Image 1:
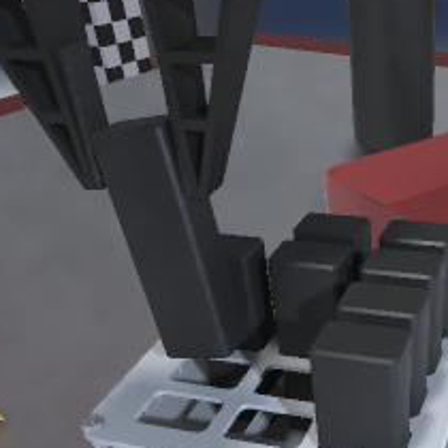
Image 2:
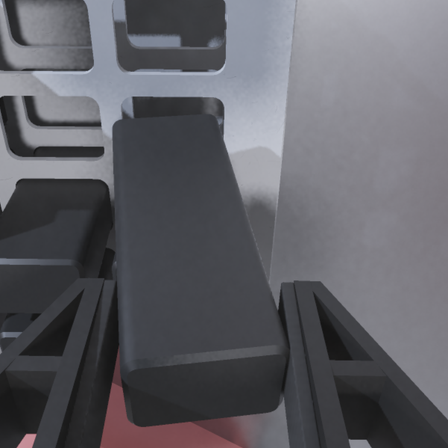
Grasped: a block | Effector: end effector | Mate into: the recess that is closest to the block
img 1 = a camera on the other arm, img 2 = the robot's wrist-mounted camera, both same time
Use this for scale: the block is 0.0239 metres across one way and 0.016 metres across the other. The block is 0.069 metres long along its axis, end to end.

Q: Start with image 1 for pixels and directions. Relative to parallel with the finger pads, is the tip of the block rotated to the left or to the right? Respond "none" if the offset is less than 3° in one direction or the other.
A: Right

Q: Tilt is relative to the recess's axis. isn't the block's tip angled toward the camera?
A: yes

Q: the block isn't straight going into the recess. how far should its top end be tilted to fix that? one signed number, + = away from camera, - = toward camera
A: -8°

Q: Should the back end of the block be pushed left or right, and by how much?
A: Right, 5°

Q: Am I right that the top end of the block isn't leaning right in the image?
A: Yes

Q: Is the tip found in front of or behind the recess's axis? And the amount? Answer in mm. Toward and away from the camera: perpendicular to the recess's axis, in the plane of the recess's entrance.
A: 1.0 mm in front

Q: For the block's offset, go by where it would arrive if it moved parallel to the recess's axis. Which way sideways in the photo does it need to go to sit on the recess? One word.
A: left

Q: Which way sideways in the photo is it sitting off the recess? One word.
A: right
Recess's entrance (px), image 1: (211, 370)
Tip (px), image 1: (208, 347)
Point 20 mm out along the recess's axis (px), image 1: (199, 318)
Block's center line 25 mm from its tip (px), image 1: (185, 274)
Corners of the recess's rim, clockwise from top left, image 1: (189, 351), (255, 361), (234, 390), (165, 379)
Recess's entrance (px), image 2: (173, 130)
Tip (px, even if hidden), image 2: (166, 146)
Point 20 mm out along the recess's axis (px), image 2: (167, 170)
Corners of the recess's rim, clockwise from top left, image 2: (119, 96), (224, 97), (223, 162), (125, 161)
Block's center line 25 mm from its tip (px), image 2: (176, 210)
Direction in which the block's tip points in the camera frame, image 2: [-0.13, -0.68, 0.73]
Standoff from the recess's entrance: 9.5 mm
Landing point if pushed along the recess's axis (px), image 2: (168, 128)
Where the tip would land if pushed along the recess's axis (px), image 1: (213, 371)

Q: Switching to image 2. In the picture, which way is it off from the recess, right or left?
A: left

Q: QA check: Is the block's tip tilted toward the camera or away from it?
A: The tip is tilted 3° toward the camera.
